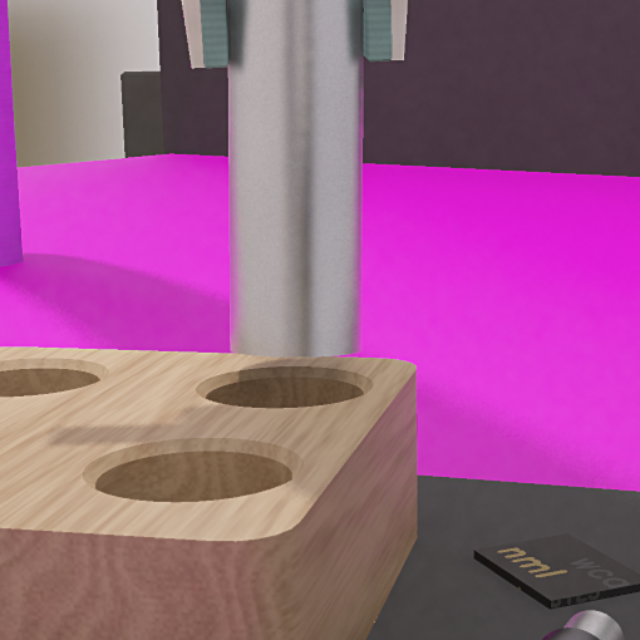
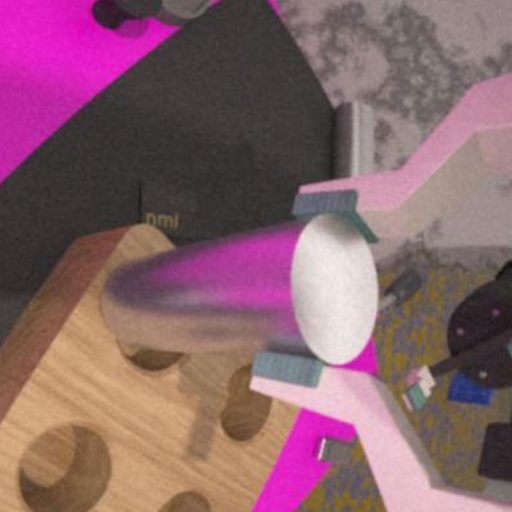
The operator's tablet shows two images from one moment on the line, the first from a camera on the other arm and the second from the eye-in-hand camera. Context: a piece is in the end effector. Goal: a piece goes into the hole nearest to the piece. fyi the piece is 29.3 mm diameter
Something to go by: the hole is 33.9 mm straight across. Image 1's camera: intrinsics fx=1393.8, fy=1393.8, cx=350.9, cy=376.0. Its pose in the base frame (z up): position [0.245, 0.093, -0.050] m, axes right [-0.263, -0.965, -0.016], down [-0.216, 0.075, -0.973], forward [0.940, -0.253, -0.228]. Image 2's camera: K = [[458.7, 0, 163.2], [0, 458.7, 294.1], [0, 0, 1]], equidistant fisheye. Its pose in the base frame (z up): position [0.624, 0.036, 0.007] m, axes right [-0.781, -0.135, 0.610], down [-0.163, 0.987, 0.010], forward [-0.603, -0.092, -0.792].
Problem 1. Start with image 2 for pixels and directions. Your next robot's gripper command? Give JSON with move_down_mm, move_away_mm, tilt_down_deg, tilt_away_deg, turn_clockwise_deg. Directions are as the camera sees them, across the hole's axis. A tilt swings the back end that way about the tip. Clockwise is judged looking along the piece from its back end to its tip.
{"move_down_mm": 6.5, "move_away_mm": 12.0, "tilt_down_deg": 3, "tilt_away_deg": 5, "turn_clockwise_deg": 0}
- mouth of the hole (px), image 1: (284, 386)
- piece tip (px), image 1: (296, 349)
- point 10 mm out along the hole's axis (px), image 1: (283, 340)
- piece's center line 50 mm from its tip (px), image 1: (295, 121)
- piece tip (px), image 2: (142, 302)
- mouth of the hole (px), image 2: (161, 323)
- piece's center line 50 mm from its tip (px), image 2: (250, 294)
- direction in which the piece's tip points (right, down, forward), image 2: [-0.54, 0.05, 0.84]
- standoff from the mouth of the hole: 5.0 mm
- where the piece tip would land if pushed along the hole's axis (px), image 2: (133, 302)
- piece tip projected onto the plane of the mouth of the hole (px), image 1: (296, 371)

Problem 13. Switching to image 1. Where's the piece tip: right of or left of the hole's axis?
right

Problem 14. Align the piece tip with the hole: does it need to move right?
no
